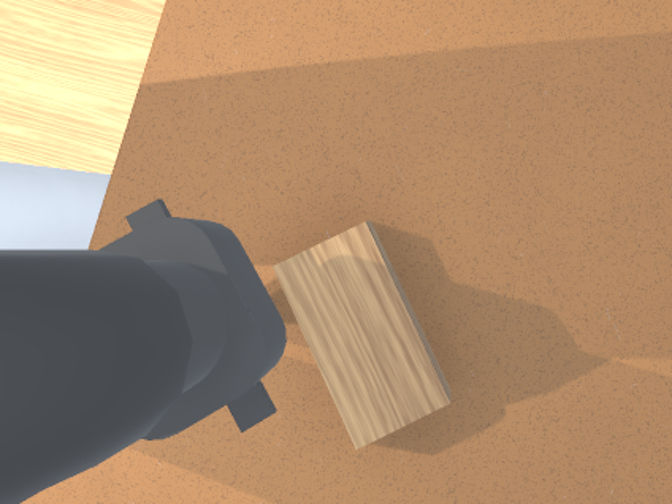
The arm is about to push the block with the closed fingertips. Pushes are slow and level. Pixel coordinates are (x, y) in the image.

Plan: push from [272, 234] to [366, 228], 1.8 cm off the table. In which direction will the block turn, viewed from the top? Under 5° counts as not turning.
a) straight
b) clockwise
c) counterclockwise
b
